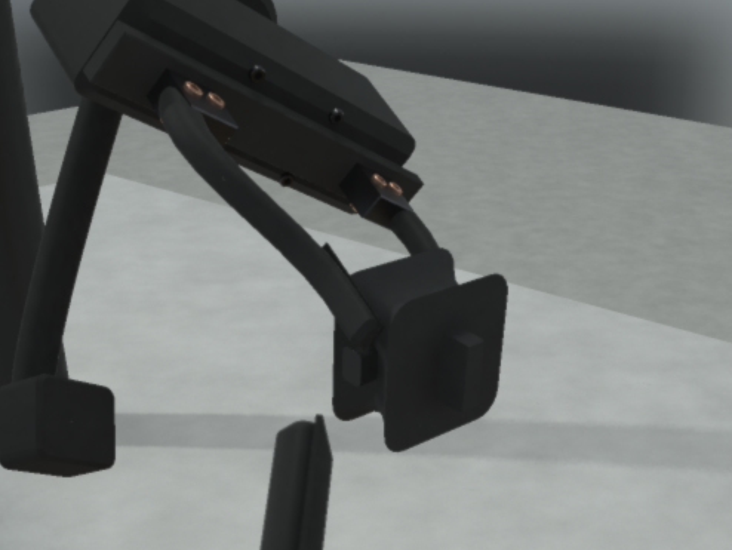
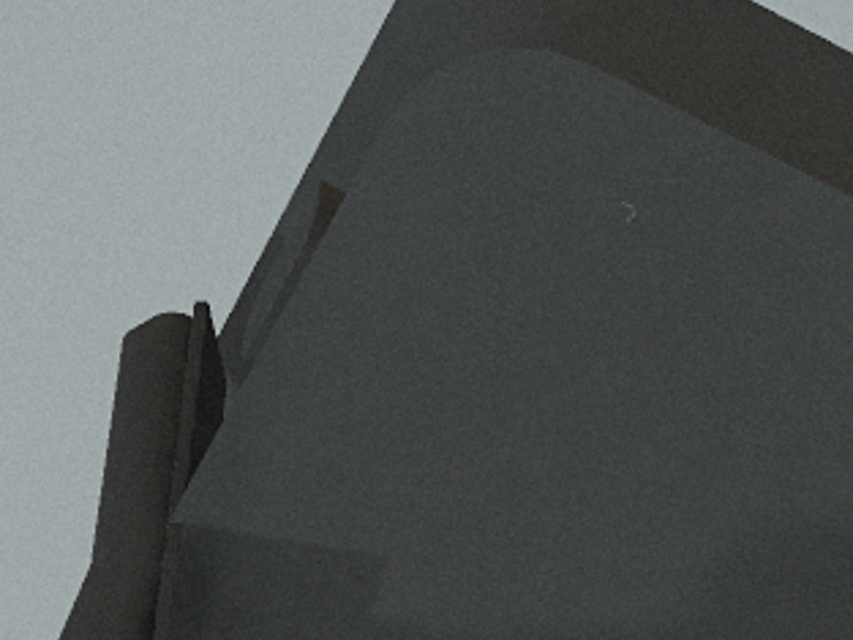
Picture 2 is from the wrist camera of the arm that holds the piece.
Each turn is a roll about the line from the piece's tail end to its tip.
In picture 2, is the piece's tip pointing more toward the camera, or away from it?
Away

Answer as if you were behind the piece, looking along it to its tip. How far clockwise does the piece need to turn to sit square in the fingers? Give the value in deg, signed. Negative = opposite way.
-29

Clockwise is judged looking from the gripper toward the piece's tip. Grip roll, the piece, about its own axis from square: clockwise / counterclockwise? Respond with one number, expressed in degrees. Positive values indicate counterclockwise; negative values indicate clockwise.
-29

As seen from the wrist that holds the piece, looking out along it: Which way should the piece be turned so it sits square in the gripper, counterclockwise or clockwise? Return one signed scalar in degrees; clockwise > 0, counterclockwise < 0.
-29
